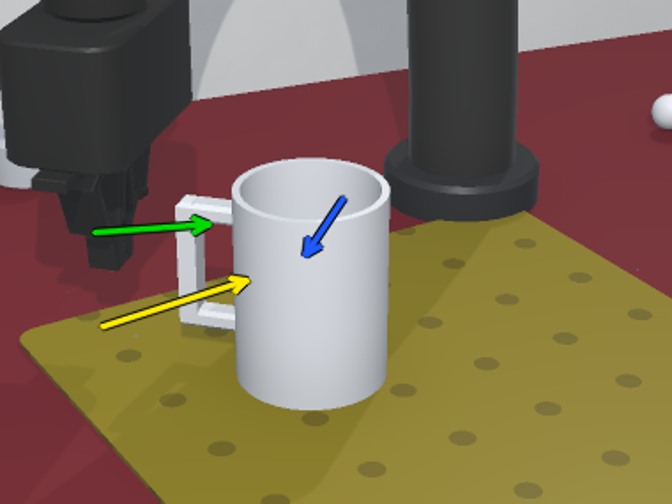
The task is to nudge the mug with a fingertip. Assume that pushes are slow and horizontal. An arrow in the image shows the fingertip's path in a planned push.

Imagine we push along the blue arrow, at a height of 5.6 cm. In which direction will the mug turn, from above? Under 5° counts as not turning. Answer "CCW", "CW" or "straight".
straight
